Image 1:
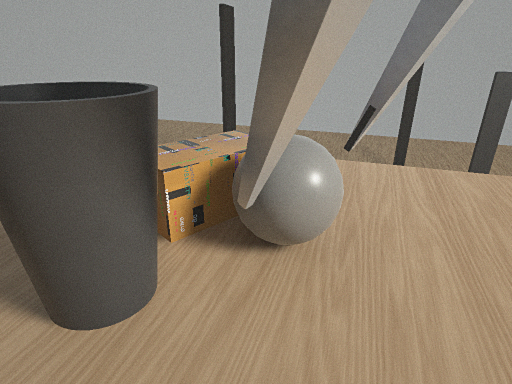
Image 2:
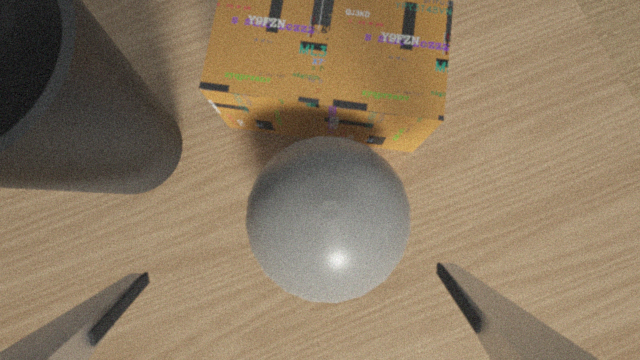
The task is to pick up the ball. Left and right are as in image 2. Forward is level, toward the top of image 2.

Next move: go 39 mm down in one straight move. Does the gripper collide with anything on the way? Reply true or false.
false
